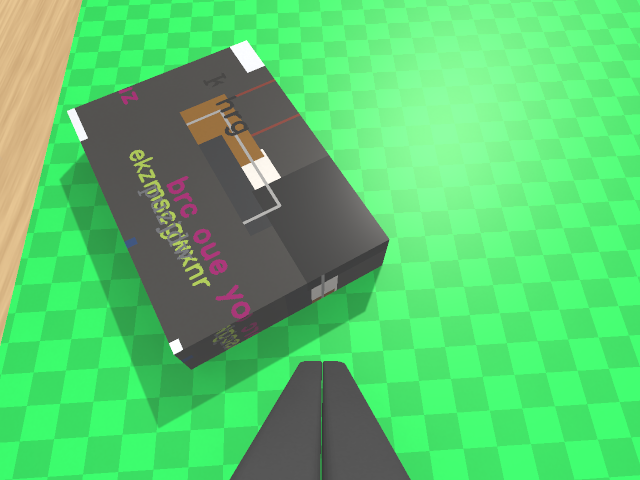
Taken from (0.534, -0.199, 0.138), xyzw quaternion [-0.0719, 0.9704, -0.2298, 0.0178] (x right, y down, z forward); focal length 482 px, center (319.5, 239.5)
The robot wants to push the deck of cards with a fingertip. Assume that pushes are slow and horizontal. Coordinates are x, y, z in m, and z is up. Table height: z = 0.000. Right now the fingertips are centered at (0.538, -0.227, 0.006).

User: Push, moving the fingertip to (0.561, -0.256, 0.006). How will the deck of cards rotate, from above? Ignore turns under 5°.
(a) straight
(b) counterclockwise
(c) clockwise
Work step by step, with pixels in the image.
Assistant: The push goes from (322, 366) to (258, 258).
In the image, it goes mostly up.
The center of mass is at (222, 187). Projected to the push's height, it's at (223, 192).
The push's line passes through the center of mass.
Pushing up, through the center of mass, slides it with almost no turn.
Answer: a

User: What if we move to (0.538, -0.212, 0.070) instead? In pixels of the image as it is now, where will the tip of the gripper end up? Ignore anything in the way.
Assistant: (307, 374)
